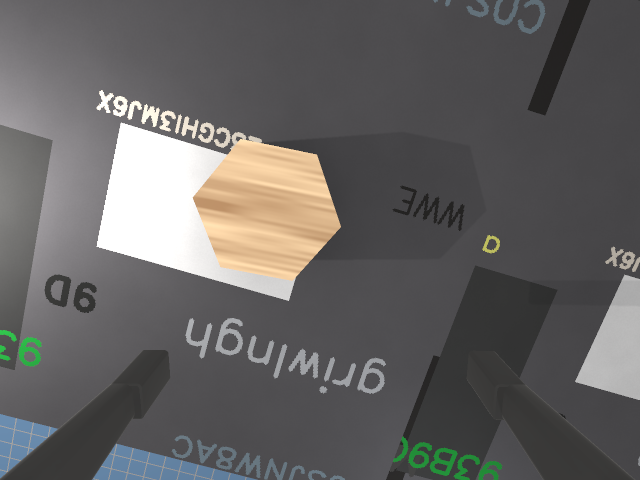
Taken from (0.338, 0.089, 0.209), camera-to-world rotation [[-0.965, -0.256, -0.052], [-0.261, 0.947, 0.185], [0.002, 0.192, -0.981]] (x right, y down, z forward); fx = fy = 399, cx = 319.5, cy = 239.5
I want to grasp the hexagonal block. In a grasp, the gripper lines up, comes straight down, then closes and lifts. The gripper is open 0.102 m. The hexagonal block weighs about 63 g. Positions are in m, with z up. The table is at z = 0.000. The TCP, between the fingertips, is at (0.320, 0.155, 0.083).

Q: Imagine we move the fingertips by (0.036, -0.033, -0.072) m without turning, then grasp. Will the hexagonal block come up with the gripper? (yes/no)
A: yes

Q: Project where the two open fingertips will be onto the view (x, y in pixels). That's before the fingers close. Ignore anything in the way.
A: (164, 216) and (368, 217)

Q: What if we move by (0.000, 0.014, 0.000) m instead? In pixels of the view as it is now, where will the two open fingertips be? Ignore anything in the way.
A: (162, 400) and (453, 401)

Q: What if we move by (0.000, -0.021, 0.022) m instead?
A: (157, 335) and (521, 336)
